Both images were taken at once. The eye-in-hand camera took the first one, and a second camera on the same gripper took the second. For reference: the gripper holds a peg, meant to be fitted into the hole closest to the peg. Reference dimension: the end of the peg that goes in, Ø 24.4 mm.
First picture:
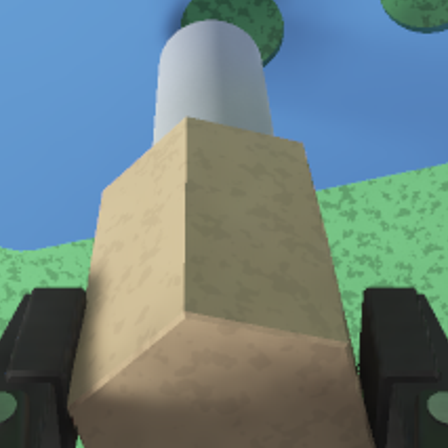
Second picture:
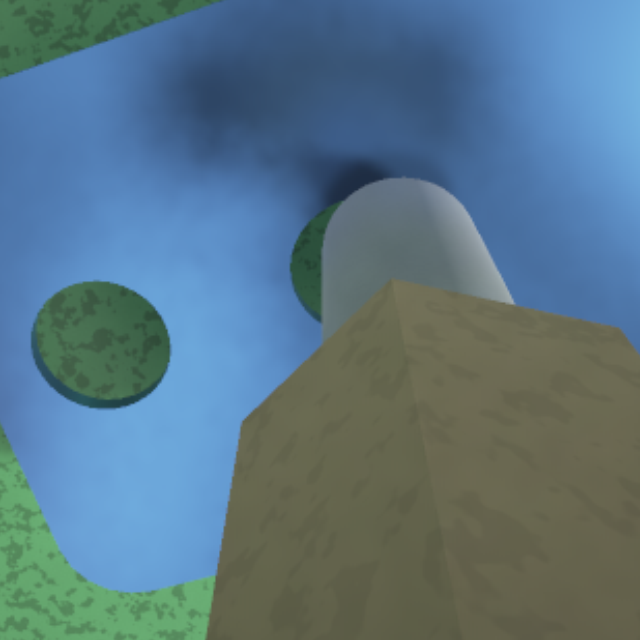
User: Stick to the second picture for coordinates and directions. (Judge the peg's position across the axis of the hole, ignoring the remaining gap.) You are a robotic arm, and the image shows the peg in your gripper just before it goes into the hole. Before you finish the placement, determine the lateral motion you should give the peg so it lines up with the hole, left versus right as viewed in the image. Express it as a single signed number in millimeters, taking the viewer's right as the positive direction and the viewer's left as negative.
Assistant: -6.3 mm
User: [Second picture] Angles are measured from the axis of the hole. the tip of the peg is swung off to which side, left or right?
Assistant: right
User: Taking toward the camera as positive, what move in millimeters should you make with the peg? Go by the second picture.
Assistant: -4.5 mm
